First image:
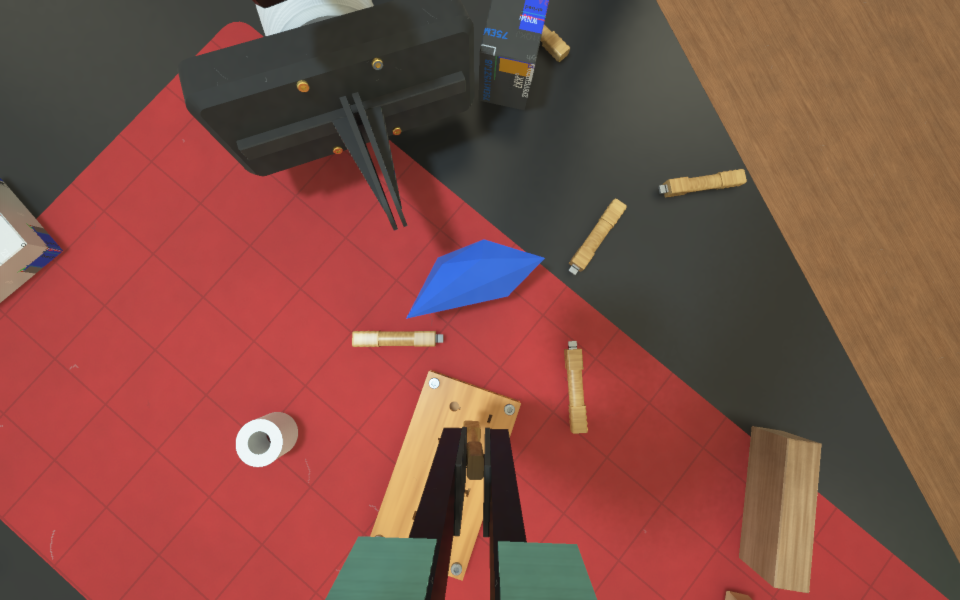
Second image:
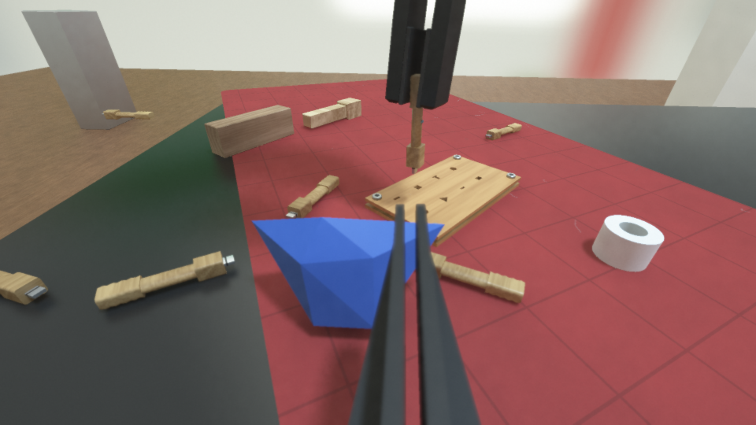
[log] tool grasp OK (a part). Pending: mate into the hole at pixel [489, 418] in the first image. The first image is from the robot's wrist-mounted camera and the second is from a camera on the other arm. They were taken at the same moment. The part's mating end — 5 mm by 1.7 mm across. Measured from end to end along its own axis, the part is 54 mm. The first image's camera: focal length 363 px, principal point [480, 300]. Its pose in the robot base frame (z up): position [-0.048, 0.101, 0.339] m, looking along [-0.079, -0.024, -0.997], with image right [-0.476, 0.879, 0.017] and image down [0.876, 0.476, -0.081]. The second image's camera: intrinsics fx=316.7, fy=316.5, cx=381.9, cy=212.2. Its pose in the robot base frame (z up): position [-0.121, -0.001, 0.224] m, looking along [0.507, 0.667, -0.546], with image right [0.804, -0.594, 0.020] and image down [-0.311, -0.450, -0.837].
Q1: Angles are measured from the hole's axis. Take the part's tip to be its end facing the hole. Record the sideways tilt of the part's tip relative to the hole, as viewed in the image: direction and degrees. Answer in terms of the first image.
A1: Left, 2.5°
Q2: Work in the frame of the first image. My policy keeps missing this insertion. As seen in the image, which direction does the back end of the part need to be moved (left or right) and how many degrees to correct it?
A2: Left, 2.5 degrees
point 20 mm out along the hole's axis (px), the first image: [491, 428]
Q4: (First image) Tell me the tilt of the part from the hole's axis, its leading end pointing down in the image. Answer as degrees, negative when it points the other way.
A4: -1.3
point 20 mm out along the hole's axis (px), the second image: [398, 170]
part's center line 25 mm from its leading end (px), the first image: [472, 442]
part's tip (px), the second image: [414, 172]
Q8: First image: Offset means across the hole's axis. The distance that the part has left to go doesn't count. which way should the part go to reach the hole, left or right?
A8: right
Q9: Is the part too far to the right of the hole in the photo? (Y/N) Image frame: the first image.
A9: N
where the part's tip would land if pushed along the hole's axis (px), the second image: [412, 202]
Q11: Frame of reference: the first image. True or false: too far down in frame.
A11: False
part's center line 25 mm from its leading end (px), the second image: [416, 131]
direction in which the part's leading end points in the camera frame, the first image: [-0.06, 0.06, 1.00]
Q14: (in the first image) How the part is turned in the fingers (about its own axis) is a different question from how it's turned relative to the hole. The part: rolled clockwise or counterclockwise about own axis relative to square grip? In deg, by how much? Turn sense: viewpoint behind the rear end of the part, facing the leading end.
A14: Unclear from this view: somewhere between 17.0 degrees clockwise and 11.0 degrees counterclockwise. I'd look again from closer, or from another side.
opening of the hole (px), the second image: [396, 198]
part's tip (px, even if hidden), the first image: [470, 427]
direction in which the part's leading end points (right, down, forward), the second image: [0.01, 0.86, 0.51]
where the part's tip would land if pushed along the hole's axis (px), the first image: [471, 417]
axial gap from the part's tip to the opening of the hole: 21.4 mm
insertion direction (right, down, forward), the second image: [-0.02, 0.84, 0.55]
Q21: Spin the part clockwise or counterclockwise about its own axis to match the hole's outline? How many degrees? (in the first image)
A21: Hard to tell from this view: somewhere between 24.0 degrees clockwise and 5.0 degrees counterclockwise. A closer look or another angle would help.
